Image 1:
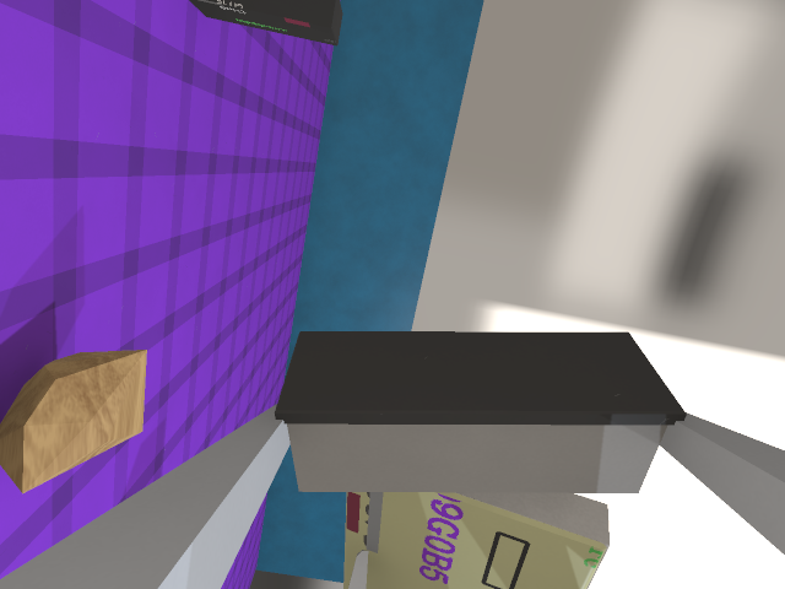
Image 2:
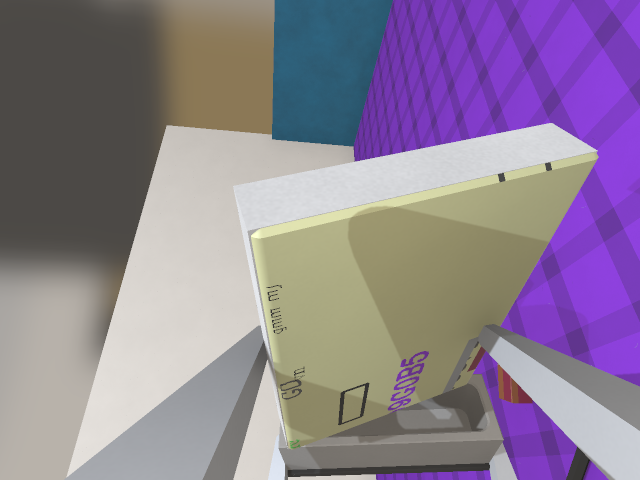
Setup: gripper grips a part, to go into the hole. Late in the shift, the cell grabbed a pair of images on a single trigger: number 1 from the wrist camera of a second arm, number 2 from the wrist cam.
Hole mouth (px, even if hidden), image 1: (462,451)
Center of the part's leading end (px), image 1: (473,479)
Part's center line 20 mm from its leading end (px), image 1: (461,528)
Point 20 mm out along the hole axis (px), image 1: (456,502)
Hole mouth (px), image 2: (385,408)
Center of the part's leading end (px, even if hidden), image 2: (375,397)
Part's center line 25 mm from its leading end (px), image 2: (384,360)
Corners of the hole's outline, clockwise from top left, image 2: (290,389), (475,381), (491,429), (288,437)
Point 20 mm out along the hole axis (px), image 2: (387,381)
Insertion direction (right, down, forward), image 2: [0.08, 0.73, 0.68]
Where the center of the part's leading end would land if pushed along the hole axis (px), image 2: (375,410)
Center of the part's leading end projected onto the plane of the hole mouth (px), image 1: (476,452)

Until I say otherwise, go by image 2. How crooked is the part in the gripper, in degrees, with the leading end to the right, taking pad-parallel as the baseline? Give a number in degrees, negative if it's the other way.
0

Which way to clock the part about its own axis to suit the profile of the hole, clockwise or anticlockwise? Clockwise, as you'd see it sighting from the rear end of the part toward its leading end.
Clockwise

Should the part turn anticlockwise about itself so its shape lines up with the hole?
No

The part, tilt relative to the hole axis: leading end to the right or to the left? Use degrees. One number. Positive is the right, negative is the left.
-5

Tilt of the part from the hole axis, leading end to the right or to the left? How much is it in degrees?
5 degrees left

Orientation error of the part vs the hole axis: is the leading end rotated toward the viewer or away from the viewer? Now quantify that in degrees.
1 degree away

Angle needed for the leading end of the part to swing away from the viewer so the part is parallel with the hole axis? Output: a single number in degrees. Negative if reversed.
-1

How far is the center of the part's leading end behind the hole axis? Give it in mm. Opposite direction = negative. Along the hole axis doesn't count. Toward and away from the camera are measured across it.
-1

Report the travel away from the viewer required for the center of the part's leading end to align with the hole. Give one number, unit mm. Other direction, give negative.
1

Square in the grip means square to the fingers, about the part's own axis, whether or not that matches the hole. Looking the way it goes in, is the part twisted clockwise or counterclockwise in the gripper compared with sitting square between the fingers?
It's twisted counterclockwise in the gripper.

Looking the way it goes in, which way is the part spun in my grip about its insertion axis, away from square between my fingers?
Counterclockwise

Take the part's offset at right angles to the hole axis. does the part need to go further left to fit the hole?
no
